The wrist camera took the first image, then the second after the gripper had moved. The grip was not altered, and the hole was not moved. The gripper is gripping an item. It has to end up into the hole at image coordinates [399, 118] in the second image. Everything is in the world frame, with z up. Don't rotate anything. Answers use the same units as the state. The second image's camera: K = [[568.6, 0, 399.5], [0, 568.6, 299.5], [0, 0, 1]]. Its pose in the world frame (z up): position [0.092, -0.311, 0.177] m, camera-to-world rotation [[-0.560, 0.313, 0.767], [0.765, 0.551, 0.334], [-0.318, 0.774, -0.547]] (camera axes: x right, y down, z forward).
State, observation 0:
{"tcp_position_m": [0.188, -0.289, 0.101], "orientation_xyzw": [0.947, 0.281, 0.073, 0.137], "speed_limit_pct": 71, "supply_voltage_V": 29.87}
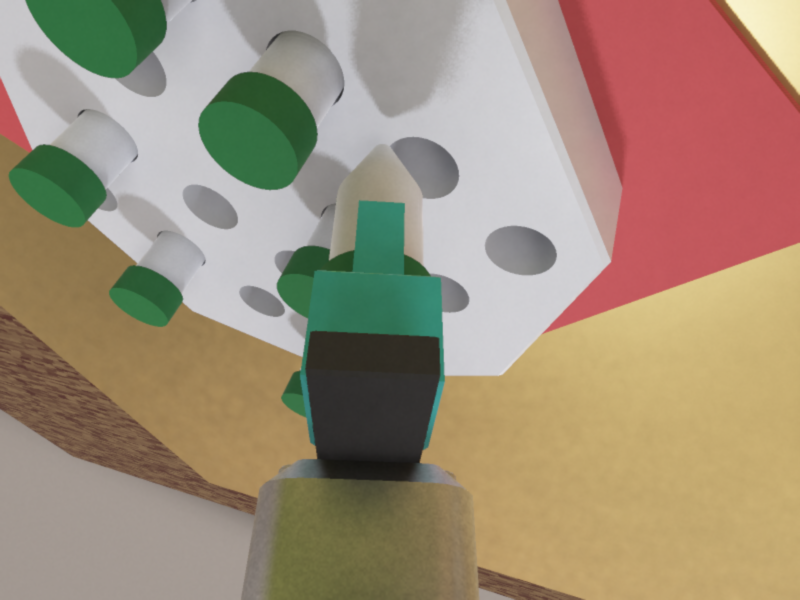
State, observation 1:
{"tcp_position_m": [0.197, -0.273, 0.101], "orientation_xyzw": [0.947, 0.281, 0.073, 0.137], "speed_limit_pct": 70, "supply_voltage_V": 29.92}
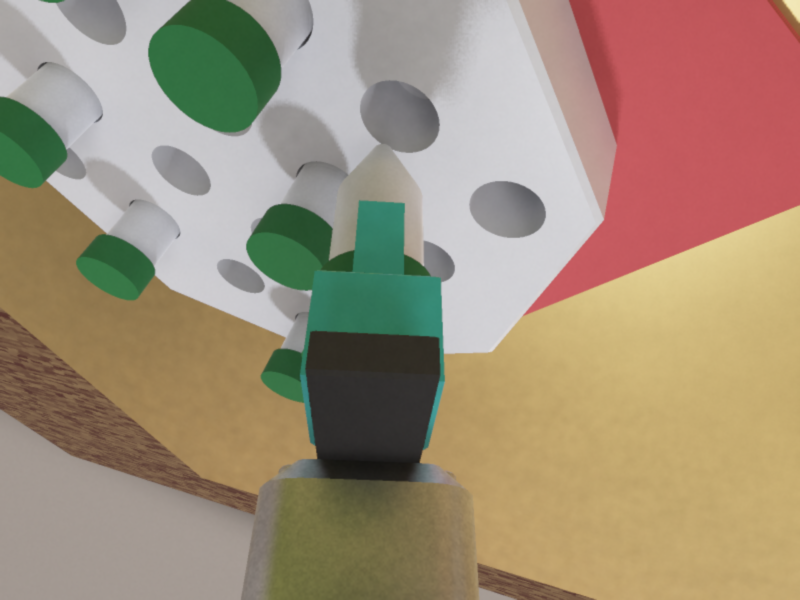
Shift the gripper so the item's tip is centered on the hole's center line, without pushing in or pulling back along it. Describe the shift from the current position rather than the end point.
[-0.004, -0.001, 0.000]

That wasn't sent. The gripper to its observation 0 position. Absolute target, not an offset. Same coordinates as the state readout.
[0.188, -0.289, 0.101]

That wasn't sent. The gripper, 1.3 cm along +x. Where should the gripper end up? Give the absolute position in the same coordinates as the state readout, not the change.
[0.210, -0.273, 0.101]
